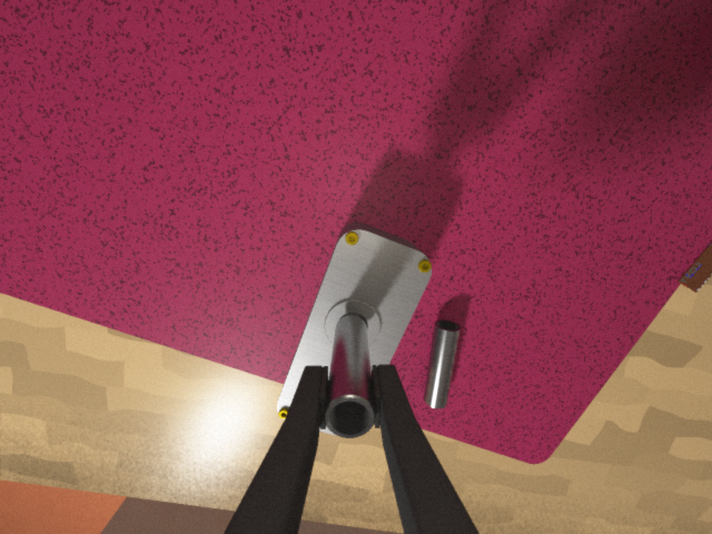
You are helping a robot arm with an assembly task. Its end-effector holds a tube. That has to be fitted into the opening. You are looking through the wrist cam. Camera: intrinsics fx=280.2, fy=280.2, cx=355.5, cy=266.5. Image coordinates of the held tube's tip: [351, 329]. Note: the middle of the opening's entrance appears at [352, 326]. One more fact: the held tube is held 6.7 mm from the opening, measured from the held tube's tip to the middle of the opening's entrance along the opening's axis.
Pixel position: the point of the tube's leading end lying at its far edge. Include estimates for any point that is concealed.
[351, 344]
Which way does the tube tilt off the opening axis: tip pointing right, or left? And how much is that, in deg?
1° right
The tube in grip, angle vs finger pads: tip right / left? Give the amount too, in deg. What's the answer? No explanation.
1° right
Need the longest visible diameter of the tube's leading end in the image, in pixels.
32
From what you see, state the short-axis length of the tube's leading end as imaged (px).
29
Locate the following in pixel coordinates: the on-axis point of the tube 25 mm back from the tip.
[350, 359]
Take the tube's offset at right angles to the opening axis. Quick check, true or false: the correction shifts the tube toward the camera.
False
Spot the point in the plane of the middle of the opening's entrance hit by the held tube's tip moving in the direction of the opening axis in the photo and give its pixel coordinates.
[351, 323]
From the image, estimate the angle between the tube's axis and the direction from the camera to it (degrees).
27
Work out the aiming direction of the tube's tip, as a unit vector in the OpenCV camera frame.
[-0.01, -0.25, 0.97]
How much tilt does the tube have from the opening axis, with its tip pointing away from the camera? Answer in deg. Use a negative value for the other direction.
1
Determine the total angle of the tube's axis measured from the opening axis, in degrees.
1
